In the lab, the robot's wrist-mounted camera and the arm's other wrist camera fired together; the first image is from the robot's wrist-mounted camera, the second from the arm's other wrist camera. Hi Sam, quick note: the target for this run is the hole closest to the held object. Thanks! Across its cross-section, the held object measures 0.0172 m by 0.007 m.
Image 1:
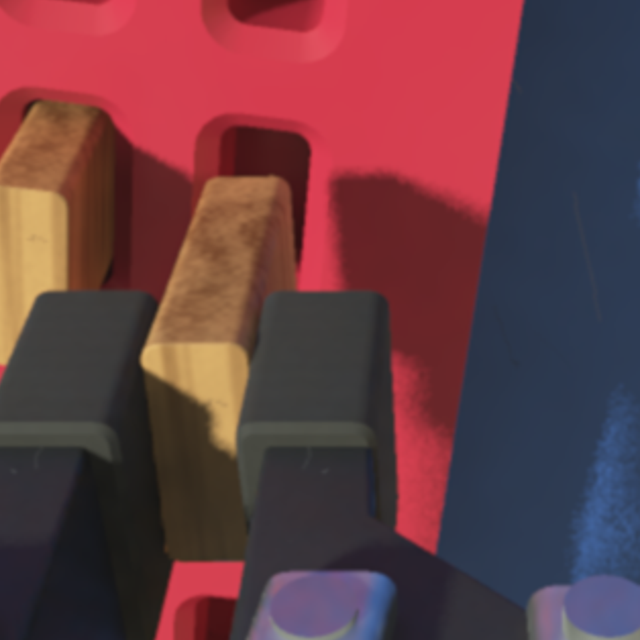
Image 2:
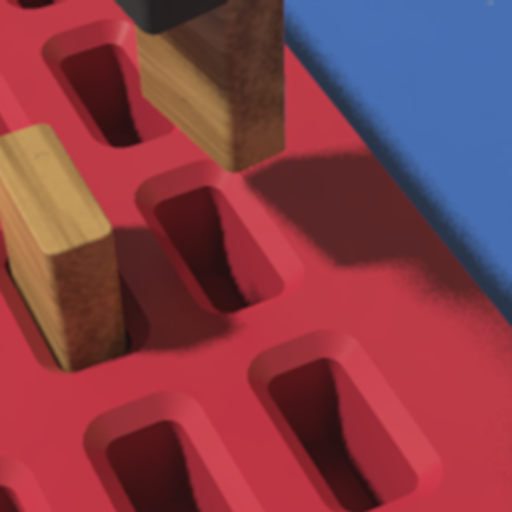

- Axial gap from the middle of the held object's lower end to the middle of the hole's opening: 12.9 mm
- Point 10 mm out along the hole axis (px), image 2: [215, 162]
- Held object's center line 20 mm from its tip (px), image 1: [224, 385]
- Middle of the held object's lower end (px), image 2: [212, 119]
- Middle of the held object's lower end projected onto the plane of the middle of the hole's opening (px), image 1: [271, 204]
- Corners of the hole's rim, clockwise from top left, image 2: [146, 191], [214, 168], [291, 278], [219, 305]
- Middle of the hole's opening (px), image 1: [258, 229]
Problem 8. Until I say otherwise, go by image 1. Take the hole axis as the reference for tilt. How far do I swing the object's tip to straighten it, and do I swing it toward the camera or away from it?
4°, toward the camera
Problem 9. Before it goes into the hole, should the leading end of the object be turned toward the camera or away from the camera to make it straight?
toward
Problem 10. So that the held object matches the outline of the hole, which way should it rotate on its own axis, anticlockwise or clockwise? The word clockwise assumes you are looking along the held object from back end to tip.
Clockwise
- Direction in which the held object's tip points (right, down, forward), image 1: [-0.03, -0.48, 0.88]
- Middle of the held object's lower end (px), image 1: [254, 272]
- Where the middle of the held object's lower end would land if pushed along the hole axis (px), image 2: [214, 214]
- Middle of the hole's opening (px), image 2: [217, 234]
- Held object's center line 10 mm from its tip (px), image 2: [206, 30]
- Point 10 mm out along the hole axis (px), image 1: [244, 282]
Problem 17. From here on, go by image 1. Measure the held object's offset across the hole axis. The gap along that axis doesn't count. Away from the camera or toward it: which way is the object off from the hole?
toward
